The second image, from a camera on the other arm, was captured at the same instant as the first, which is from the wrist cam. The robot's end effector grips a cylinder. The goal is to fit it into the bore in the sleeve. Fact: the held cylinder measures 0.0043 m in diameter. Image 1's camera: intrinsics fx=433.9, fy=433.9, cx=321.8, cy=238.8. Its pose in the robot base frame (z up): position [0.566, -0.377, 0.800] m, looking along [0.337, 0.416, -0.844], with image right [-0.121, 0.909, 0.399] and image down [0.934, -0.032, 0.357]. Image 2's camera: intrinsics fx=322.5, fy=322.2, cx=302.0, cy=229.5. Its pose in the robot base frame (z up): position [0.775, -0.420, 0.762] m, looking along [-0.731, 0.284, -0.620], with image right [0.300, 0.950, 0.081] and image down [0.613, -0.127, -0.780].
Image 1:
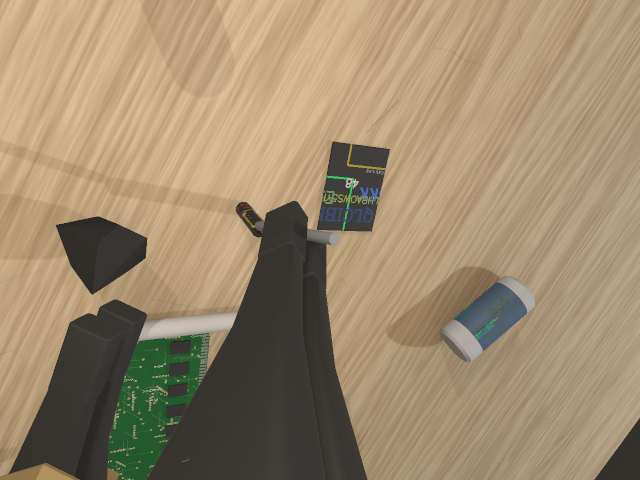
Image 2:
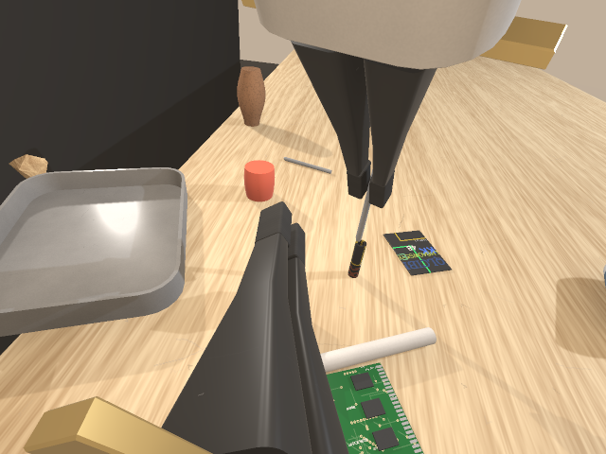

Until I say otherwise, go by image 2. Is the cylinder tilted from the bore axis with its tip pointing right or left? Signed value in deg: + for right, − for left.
0
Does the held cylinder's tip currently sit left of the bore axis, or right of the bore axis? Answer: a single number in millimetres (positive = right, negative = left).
-2.4
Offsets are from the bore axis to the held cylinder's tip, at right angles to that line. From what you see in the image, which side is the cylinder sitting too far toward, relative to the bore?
The left
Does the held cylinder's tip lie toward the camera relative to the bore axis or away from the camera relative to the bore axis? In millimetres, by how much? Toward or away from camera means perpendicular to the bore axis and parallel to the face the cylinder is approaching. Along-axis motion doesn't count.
0.8 mm away
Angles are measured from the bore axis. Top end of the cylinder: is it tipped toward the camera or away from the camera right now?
away
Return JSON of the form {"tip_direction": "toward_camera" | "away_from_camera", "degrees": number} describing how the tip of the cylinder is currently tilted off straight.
{"tip_direction": "toward_camera", "degrees": 17}
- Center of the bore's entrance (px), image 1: [259, 229]
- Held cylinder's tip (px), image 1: [257, 225]
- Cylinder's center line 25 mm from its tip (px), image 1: [284, 230]
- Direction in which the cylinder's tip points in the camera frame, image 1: [-0.57, -0.10, 0.82]
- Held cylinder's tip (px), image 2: [357, 240]
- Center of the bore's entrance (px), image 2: [361, 243]
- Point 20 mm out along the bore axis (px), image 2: [367, 219]
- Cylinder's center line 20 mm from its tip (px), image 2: [364, 213]
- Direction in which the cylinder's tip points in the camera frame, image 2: [-0.16, 0.92, 0.36]
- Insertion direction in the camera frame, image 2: [-0.08, 0.78, 0.62]
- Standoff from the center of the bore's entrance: 0.5 mm
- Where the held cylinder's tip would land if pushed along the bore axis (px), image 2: [357, 241]
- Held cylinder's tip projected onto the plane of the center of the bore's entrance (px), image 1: [256, 225]
